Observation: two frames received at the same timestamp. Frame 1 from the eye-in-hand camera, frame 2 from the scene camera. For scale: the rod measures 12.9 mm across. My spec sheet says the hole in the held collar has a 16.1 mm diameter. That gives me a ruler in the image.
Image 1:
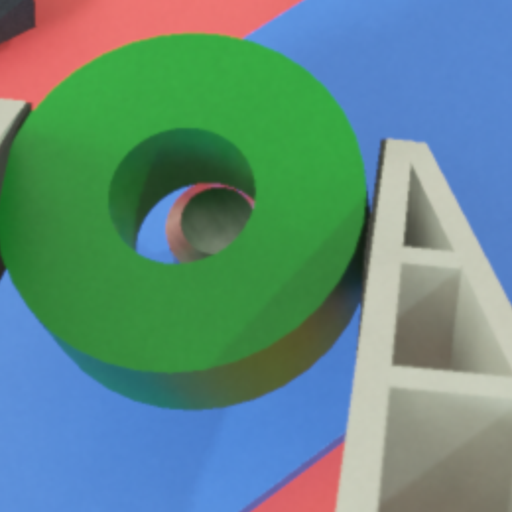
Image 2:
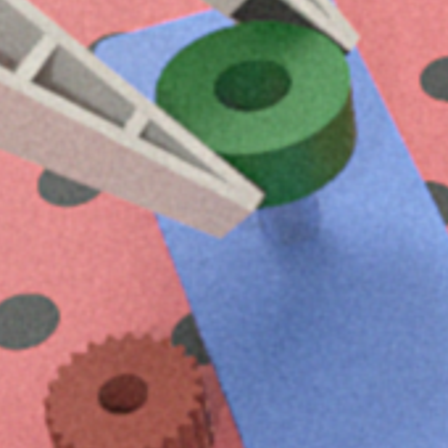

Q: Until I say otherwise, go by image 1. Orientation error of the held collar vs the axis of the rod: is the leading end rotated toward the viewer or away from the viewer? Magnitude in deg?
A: 1° away
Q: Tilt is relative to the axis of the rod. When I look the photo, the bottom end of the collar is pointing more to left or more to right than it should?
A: right
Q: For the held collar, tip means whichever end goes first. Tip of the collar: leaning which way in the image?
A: Right
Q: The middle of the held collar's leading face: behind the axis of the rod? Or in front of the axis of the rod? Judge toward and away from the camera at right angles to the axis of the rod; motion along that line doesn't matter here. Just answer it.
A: In front
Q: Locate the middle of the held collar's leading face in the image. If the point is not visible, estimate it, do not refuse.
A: (204, 245)
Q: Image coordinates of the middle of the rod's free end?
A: (217, 219)
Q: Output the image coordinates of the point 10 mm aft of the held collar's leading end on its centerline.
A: (190, 214)
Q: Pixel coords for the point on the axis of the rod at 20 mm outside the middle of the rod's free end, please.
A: (201, 147)
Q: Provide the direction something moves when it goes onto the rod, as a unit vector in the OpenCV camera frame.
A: [-0.06, 0.42, 0.90]
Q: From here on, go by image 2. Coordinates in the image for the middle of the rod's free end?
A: (280, 157)
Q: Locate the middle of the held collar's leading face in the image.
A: (261, 142)
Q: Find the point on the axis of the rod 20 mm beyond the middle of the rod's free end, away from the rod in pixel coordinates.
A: (270, 90)
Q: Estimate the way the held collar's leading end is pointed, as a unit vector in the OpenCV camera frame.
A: [0.01, 0.76, 0.65]
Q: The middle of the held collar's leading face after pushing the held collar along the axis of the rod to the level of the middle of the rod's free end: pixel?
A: (262, 150)
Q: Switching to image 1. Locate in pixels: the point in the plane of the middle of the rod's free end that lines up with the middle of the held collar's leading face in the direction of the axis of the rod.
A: (206, 253)
